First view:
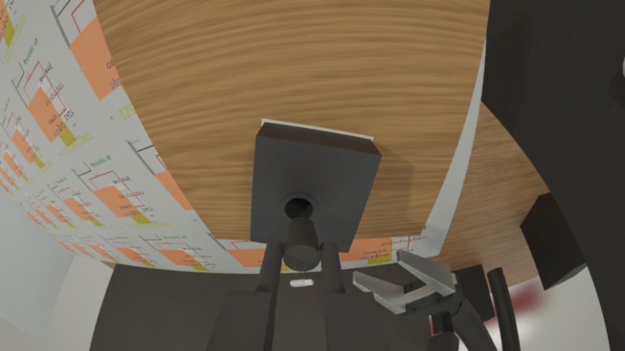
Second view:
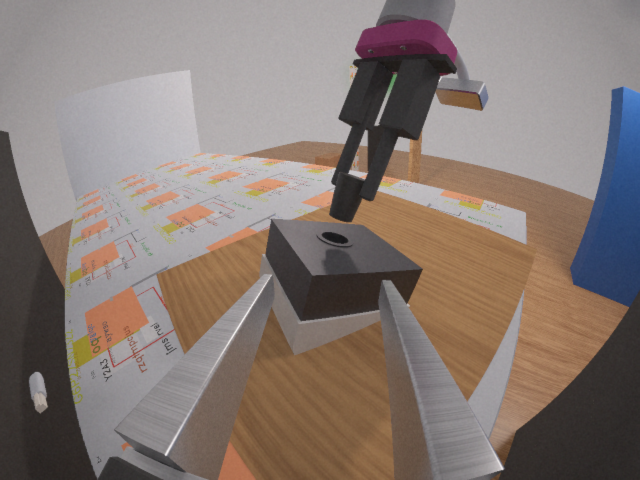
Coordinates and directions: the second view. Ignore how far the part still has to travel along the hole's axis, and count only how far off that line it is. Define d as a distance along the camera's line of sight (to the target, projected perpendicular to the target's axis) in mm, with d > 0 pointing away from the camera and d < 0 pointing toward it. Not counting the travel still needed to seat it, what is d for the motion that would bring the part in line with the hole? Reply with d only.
3.7

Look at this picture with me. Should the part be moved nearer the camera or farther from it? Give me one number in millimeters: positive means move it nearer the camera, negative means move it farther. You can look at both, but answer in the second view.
-3.7 mm

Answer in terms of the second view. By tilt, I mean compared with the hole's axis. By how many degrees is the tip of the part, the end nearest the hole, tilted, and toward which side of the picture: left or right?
3° to the left
